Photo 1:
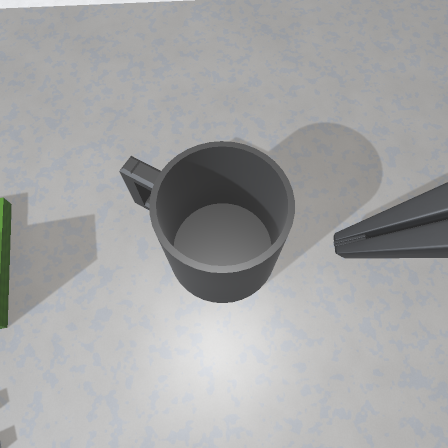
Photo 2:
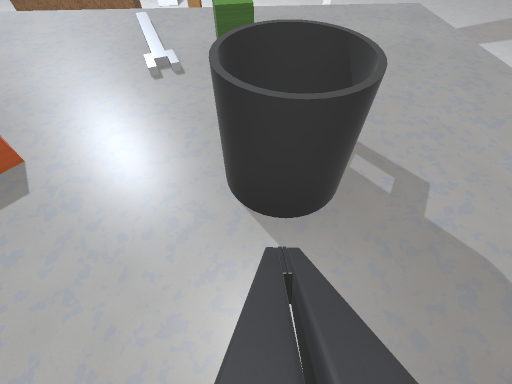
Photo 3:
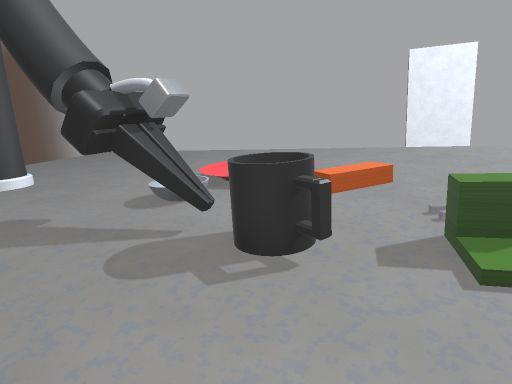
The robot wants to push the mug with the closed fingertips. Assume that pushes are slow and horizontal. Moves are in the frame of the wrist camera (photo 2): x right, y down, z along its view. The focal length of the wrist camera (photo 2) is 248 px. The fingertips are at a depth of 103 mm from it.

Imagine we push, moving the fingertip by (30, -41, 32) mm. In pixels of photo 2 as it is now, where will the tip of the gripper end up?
(330, 168)

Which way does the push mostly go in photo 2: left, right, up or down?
up

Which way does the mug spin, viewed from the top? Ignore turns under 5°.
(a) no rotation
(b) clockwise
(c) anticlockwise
c

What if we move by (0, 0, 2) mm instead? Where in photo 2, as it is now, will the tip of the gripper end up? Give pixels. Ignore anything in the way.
(281, 258)

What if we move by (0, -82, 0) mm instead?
(281, 61)

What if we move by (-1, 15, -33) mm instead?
(288, 343)

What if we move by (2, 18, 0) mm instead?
(287, 303)
